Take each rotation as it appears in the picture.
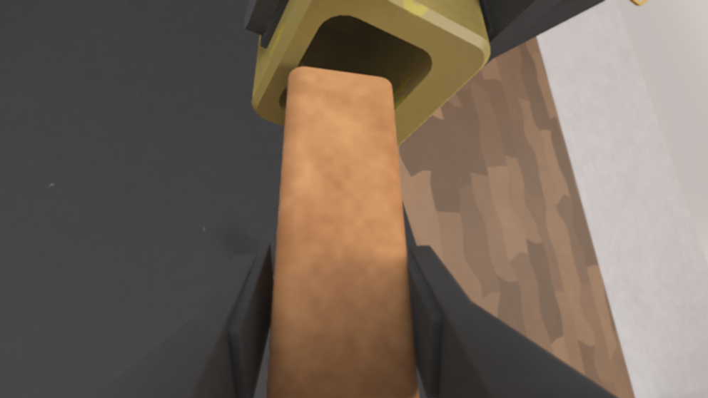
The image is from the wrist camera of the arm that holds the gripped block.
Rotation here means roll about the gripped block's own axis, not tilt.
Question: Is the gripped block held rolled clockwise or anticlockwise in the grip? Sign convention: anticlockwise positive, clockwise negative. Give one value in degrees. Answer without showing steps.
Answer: -10
